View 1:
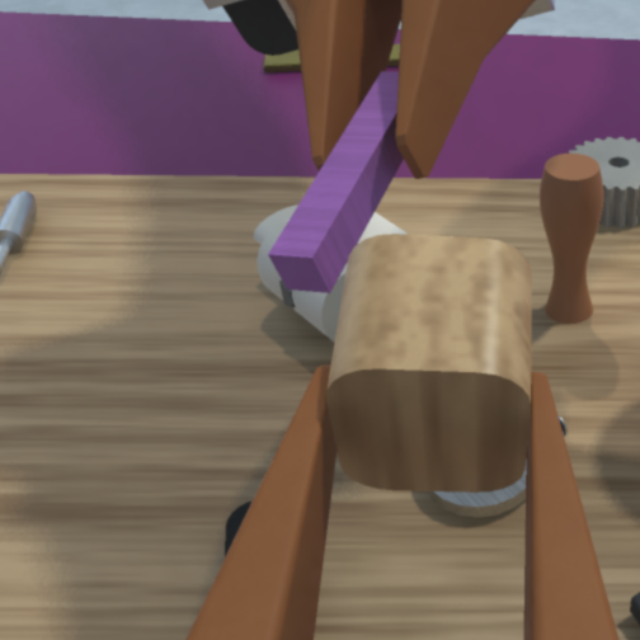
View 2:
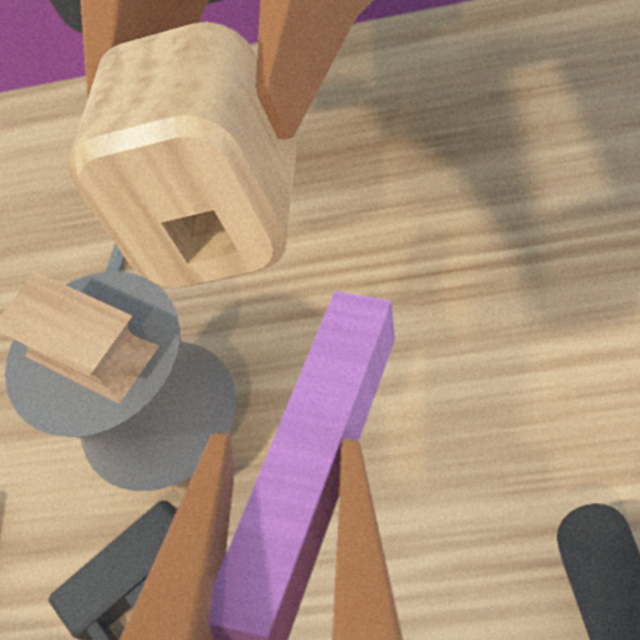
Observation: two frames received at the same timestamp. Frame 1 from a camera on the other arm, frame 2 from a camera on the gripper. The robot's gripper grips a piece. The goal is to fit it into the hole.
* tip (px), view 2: [365, 315]
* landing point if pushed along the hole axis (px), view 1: [285, 343]
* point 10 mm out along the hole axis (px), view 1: [439, 268]
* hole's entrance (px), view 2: [200, 237]
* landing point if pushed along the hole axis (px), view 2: [368, 244]
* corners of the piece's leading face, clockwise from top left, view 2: [334, 291], [391, 300], [395, 339], [340, 329]
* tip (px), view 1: [299, 274]
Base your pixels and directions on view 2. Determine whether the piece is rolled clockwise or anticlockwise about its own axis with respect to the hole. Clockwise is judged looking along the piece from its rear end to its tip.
clockwise
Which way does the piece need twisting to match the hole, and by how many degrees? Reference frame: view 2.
Counterclockwise, 14°
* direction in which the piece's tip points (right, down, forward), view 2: [0.25, -0.82, 0.52]
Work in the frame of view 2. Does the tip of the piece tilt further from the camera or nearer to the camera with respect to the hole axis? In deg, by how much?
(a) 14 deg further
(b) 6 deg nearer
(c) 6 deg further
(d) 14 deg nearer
b
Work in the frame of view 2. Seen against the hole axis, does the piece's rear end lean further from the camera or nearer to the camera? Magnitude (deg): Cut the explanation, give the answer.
6 deg further
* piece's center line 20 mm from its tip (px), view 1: [345, 195]
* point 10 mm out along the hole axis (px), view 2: [191, 284]
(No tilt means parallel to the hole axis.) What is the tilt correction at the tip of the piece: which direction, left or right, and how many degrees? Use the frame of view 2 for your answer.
Left, 14°
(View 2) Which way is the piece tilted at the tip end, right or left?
Right
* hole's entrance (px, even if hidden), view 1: [435, 315]
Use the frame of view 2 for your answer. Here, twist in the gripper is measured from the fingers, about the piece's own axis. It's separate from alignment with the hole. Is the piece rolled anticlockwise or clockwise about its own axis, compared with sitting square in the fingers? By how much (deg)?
7 deg anticlockwise
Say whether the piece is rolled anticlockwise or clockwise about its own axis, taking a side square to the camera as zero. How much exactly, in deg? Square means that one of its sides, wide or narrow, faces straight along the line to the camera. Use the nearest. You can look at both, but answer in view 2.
18 deg anticlockwise
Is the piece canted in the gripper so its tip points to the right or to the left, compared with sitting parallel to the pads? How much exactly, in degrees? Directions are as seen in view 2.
15 deg right
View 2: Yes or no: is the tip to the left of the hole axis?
no
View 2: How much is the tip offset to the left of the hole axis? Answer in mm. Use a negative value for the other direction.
-25.2
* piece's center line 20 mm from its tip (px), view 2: [323, 426]
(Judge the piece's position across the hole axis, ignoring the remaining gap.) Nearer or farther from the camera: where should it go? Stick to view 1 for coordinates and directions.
nearer
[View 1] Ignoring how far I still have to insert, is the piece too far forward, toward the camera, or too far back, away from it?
It's too far back.
